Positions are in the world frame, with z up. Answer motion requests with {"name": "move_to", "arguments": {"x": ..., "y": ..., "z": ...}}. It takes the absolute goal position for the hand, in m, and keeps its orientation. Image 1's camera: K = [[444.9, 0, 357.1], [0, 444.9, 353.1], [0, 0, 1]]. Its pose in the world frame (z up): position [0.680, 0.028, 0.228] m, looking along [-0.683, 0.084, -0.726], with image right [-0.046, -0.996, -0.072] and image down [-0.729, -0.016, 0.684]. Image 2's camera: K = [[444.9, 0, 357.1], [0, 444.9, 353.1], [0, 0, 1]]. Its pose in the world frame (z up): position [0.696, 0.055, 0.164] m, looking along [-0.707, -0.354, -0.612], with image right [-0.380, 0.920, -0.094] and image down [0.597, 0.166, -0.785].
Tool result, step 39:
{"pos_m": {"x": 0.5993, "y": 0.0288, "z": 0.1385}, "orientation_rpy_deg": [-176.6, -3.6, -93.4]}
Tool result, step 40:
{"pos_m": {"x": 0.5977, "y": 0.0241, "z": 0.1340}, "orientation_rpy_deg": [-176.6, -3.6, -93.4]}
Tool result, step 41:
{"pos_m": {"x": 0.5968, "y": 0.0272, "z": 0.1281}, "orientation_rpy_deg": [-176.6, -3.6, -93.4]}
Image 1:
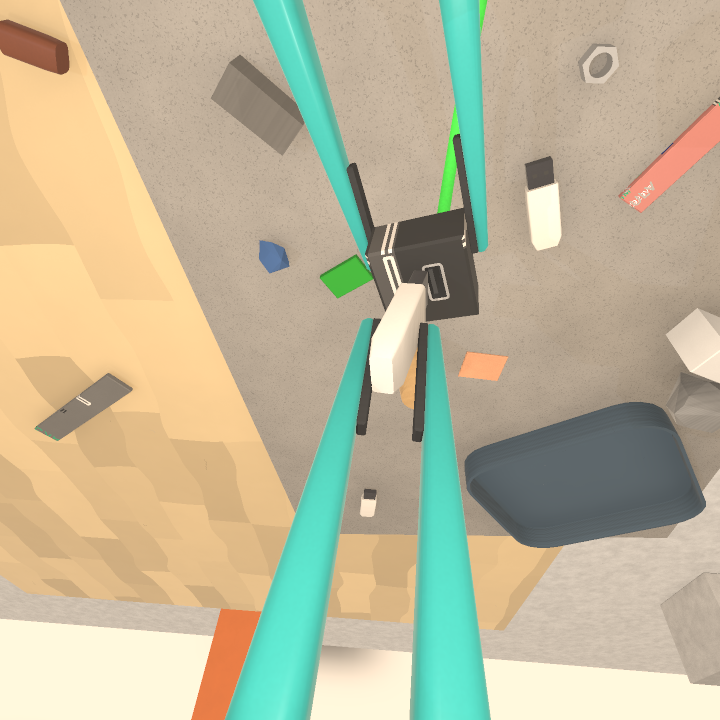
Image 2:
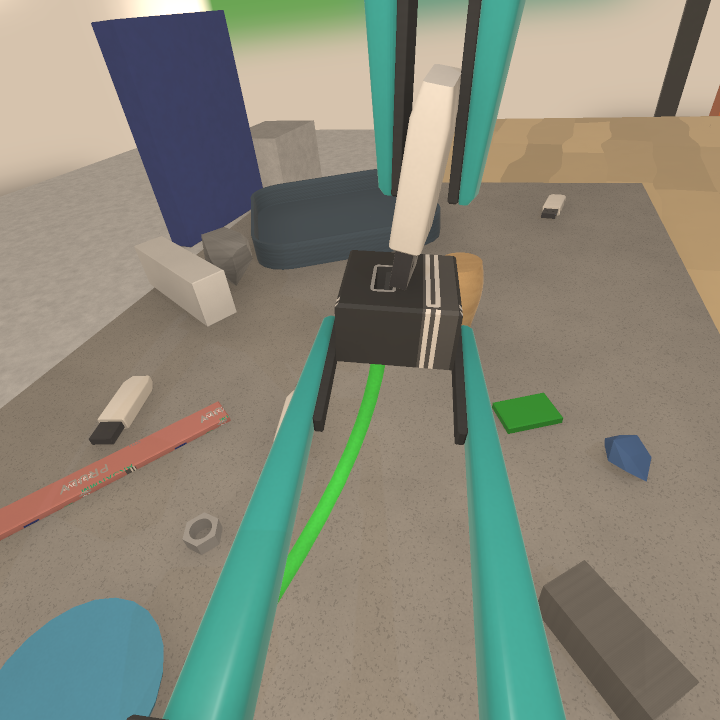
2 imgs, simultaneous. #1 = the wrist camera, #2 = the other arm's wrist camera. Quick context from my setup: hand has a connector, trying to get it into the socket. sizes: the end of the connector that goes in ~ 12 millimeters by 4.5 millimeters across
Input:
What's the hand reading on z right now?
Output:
0.1281 m
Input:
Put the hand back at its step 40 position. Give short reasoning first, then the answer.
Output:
Now at {"x": 0.5968, "y": 0.0272, "z": 0.1281}
Move by {"x": 0.0009, "y": -0.0031, "z": 0.0059}
x: 0.5968 + 0.0009 = 0.5977
y: 0.0272 - 0.0031 = 0.0241
z: 0.1281 + 0.0059 = 0.1340
=> {"name": "move_to", "arguments": {"x": 0.5977, "y": 0.0241, "z": 0.1340}}
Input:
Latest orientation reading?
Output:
[-176.6, -3.6, -93.4]
